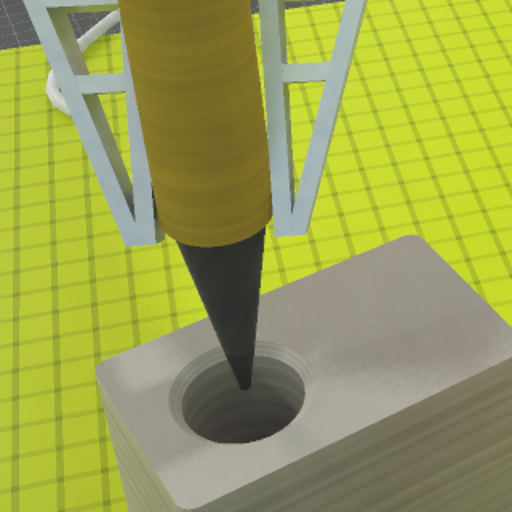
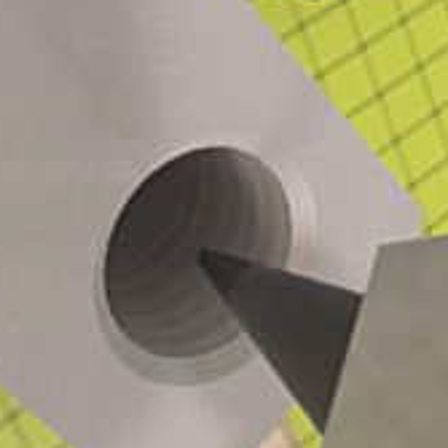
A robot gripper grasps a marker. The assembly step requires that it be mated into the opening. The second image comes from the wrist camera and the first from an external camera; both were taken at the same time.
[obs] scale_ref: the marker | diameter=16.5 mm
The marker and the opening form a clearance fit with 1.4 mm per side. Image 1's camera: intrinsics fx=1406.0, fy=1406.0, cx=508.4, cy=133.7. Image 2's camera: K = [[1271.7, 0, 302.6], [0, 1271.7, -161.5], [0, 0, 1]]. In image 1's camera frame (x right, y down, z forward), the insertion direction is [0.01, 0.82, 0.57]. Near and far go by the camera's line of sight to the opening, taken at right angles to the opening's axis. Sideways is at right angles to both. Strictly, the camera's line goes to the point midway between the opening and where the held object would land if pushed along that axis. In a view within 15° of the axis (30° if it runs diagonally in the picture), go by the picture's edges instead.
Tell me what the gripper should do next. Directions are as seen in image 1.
It's lined up and straight, so guide it straight in.
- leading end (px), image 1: (245, 386)
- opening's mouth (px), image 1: (242, 390)
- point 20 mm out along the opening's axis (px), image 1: (226, 293)
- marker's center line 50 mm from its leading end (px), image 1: (203, 121)
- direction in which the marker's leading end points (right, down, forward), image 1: [0.01, 0.82, 0.57]
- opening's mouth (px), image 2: (211, 258)
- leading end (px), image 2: (204, 257)
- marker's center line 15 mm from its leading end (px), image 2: (296, 322)
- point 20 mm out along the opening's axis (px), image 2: (339, 348)
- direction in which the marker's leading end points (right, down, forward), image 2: [-0.54, -0.07, 0.84]
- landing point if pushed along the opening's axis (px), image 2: (203, 257)
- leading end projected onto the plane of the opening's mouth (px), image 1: (245, 387)
